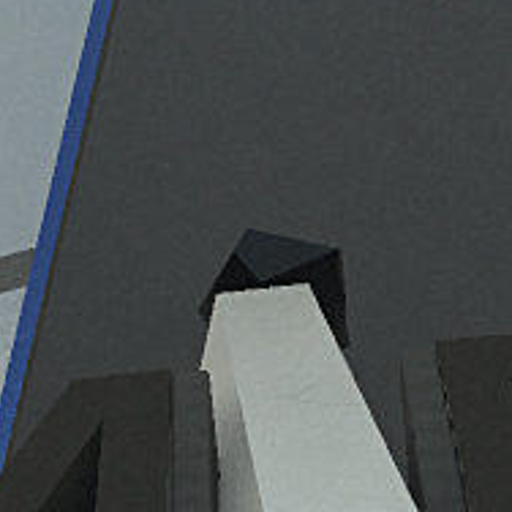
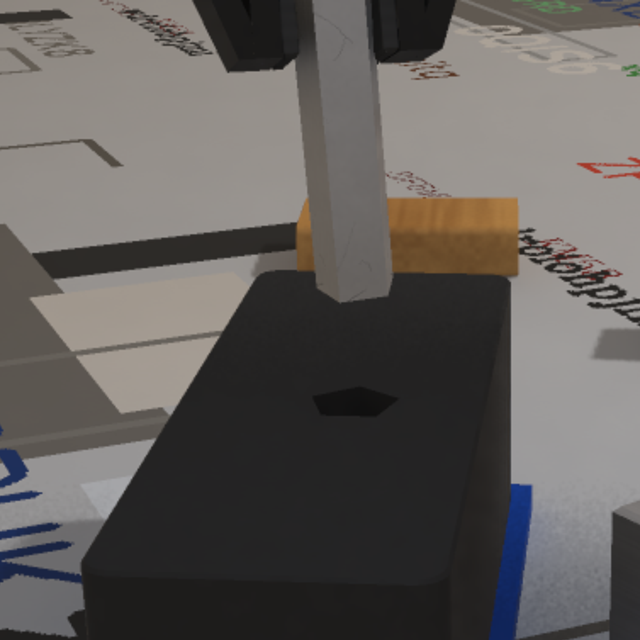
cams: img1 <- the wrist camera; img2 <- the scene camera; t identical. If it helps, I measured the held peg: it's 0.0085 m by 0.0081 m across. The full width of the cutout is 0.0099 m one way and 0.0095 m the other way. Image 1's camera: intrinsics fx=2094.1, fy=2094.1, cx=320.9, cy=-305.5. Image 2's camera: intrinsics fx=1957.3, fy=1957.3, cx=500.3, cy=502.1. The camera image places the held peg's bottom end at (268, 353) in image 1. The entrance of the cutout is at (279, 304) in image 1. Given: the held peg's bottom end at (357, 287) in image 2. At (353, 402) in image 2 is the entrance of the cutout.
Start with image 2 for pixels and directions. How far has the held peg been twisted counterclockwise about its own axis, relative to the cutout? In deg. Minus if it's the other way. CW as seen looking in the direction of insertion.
19
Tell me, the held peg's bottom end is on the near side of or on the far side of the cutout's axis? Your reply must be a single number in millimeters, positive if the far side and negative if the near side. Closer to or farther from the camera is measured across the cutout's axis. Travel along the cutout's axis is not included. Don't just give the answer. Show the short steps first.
Image 2: tip at (357, 287), cutout at (353, 402)
Image 1: tip at (268, 353), cutout at (279, 304)
Let g be the gap along the axis, d the offset away from image 2's camera, and s the offset to the right in image 2
s ≈ 0.8 mm
In image 2 it looks 12.5 mm out along the axis: 0.94 g + 0.35 d = 12.5
In image 1 it looks 2.7 mm out along the axis: 0.26 g + 0.96 d - 0.11 s = 2.7
Solving: g = 13.6 mm, d = -0.8 mm
Answer: -0.8
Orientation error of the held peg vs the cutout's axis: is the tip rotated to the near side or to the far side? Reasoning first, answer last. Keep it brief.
If it were straight, the held peg would be seen about 73° from end-on
It's seen about 68° from end-on
Its back end leans 73 - 68 = 5° to the near side, so its tip points to the far side
Answer: Far side
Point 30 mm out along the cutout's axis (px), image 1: (283, 466)
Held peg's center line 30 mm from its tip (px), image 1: (311, 493)
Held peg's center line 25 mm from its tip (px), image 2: (338, 60)
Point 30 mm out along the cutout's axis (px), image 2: (345, 135)
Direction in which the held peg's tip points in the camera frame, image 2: [0.04, 0.87, 0.48]
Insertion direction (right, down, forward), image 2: [0.00, 0.92, 0.40]
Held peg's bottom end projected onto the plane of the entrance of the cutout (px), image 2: (360, 404)
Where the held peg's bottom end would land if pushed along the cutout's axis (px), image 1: (267, 291)
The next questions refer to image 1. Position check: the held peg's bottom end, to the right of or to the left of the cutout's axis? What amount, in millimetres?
Left, 0.7 mm
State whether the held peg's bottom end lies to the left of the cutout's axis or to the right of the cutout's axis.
Left
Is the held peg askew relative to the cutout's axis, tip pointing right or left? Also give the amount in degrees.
Left, 3°
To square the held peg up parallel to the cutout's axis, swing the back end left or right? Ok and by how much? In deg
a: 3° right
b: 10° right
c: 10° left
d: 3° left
d
